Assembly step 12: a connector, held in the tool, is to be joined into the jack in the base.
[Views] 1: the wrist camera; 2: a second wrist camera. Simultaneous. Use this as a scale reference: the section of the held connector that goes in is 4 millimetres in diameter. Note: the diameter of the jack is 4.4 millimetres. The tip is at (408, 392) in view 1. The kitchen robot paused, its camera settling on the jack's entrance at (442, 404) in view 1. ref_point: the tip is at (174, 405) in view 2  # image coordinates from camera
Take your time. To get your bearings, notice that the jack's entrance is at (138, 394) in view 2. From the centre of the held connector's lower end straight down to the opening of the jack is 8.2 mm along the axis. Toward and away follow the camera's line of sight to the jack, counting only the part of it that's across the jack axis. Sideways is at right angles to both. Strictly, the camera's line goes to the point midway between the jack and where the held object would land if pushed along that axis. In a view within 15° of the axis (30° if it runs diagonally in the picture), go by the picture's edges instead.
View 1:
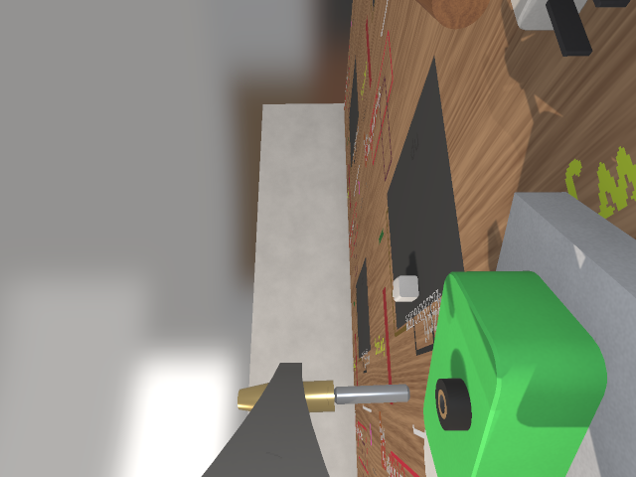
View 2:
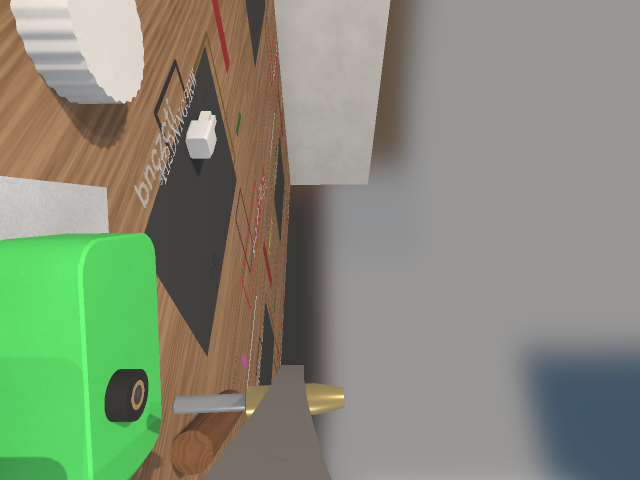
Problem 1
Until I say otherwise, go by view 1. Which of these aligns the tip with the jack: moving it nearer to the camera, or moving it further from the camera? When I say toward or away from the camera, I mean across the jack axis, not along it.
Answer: Further
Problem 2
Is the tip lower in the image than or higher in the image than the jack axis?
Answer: Higher
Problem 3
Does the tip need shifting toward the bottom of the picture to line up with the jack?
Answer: Yes
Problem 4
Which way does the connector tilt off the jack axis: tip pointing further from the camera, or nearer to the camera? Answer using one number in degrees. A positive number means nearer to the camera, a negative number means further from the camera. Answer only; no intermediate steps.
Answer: 2
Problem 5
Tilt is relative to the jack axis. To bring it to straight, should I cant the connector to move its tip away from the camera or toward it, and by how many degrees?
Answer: Tip away from the camera, 2°
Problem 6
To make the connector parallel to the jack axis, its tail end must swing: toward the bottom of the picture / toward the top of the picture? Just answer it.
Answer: Up
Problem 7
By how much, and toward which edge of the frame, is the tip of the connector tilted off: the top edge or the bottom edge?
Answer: 2° toward the top edge
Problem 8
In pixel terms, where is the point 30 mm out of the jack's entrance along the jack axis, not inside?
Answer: (318, 405)
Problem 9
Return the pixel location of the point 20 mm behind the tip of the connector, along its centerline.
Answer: (325, 395)
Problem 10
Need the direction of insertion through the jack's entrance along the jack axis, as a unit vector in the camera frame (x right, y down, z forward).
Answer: [1.00, -0.01, 0.00]
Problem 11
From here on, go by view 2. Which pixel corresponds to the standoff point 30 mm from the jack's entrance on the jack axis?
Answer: (263, 393)
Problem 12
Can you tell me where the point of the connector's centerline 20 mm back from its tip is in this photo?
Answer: (256, 401)
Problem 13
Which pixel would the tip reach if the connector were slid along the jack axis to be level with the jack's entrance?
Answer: (140, 405)
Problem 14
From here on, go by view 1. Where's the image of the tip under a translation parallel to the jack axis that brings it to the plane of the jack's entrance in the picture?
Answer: (443, 392)
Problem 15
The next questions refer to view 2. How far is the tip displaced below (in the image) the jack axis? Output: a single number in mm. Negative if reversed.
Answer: 2.4
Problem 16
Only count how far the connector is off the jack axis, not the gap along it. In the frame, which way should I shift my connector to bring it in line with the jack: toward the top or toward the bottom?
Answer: top
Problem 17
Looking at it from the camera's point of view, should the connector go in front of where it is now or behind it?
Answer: front
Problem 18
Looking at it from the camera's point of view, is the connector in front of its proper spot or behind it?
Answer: behind
